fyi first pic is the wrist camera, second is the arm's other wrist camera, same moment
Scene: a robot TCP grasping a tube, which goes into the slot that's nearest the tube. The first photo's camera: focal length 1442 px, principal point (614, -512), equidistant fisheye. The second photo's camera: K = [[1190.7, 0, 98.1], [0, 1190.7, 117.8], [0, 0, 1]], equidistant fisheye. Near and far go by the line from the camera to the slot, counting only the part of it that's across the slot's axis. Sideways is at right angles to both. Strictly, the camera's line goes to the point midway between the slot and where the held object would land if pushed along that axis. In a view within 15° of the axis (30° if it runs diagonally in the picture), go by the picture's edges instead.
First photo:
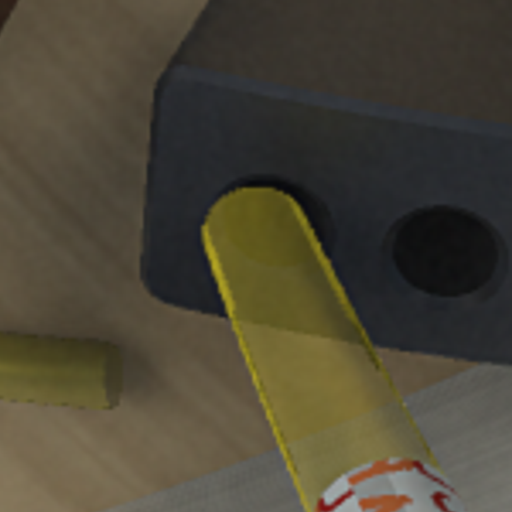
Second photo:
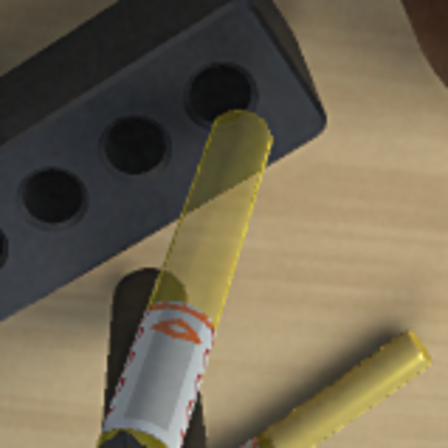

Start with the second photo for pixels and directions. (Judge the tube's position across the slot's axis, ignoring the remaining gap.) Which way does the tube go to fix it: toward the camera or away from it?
Toward the camera, 4 mm.
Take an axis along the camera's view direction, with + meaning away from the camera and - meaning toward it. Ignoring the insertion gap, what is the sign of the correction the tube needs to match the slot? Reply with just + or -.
-
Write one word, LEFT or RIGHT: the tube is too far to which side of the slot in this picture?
RIGHT
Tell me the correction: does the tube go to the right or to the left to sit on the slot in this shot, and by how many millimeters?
To the left, 2 millimeters
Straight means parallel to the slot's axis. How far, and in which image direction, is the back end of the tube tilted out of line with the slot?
18.4° to the left
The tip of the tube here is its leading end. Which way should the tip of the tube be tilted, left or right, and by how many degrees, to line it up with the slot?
Left, 18.4 degrees
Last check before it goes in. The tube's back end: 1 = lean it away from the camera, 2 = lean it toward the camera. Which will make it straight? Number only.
2
